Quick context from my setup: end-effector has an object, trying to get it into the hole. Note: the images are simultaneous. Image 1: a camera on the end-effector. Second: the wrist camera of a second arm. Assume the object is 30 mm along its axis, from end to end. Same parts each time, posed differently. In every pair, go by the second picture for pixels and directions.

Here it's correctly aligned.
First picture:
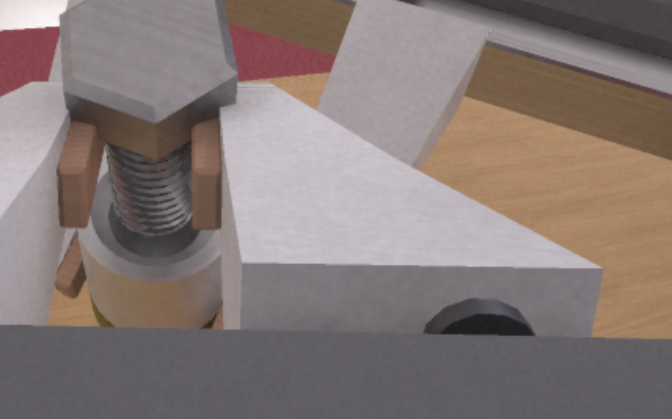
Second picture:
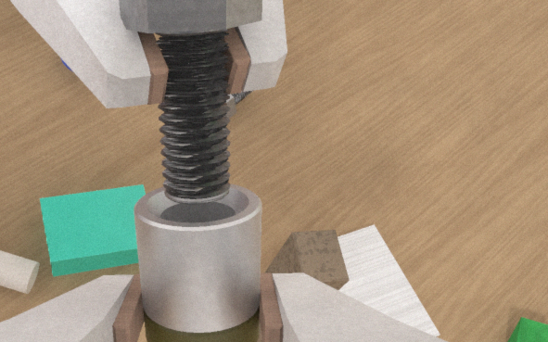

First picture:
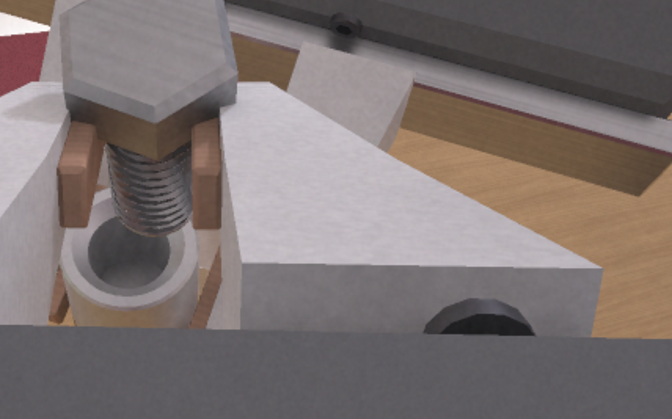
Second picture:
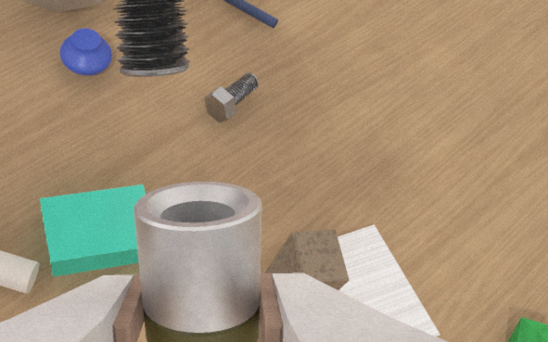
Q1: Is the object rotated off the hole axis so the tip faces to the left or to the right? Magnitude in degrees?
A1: 0 degrees
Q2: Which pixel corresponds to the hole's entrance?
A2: (197, 202)
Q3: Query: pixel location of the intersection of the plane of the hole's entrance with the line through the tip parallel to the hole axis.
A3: (163, 197)
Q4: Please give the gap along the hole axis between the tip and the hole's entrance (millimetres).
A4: 18 mm

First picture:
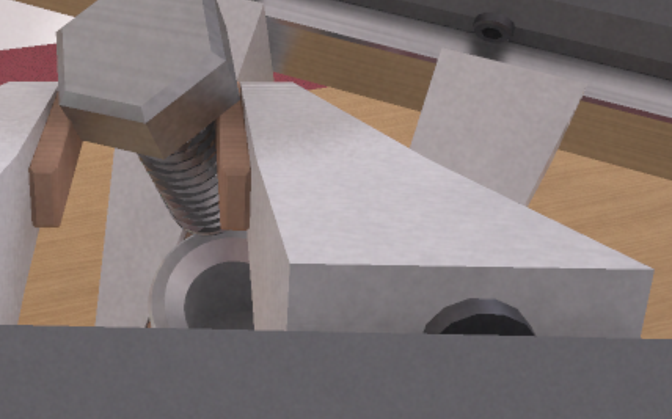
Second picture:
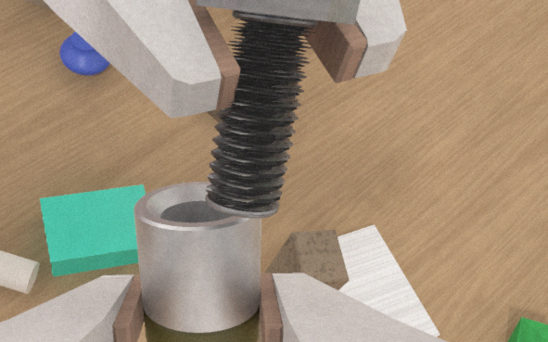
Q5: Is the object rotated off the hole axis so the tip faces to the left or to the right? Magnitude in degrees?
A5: left, 10 degrees
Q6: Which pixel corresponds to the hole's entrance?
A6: (197, 202)
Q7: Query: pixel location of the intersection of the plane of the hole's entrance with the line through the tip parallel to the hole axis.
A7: (241, 226)
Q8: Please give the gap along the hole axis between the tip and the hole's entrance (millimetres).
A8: 3 mm
